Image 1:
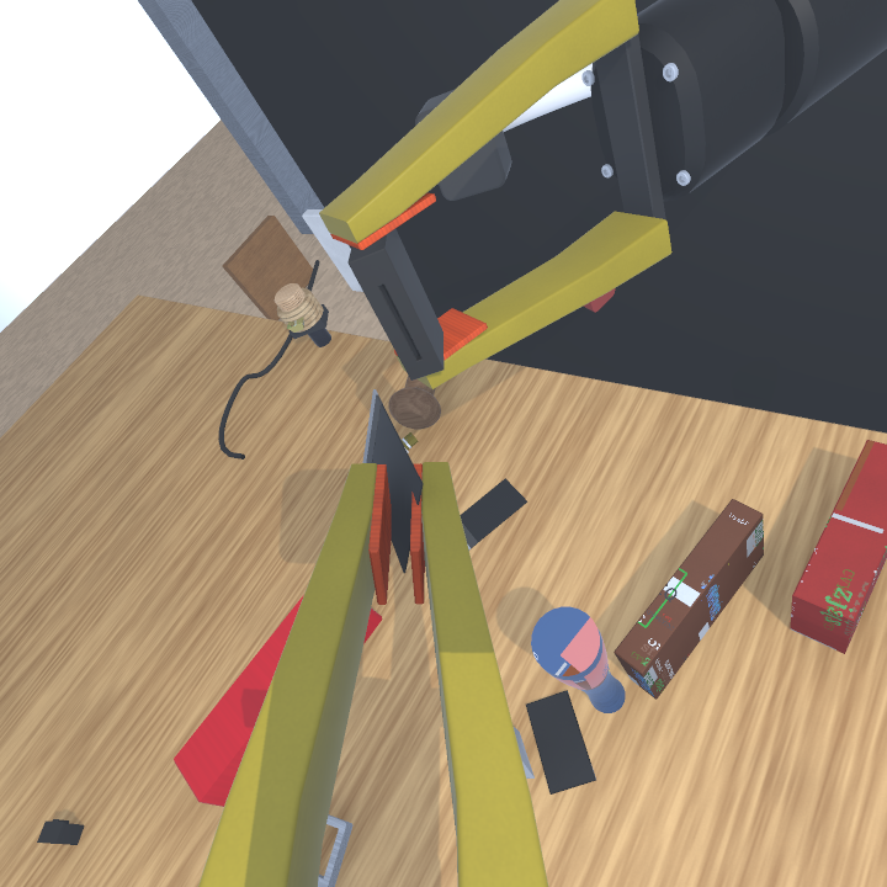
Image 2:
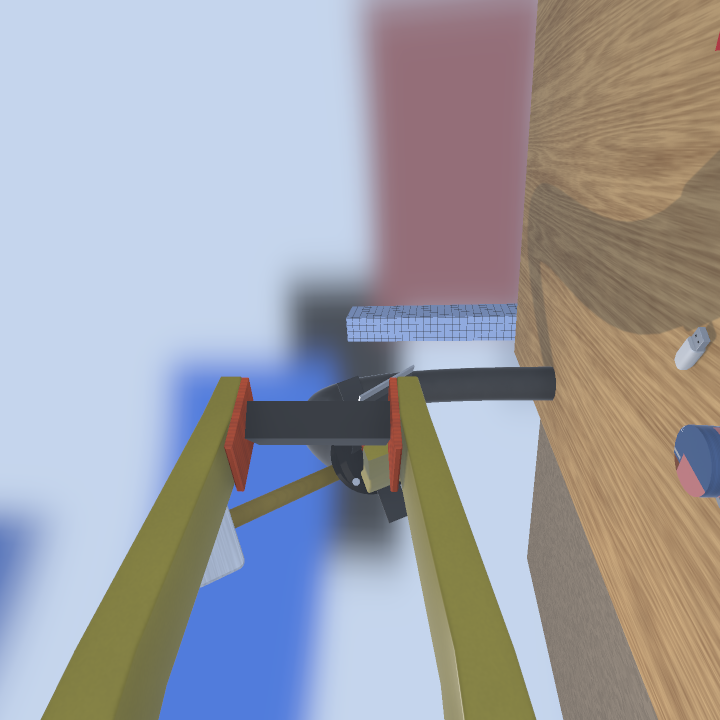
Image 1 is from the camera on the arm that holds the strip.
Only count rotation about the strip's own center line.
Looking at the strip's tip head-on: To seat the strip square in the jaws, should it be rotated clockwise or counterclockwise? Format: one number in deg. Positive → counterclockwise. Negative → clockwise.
-12
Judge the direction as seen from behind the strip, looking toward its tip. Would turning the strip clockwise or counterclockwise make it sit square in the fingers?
Counterclockwise
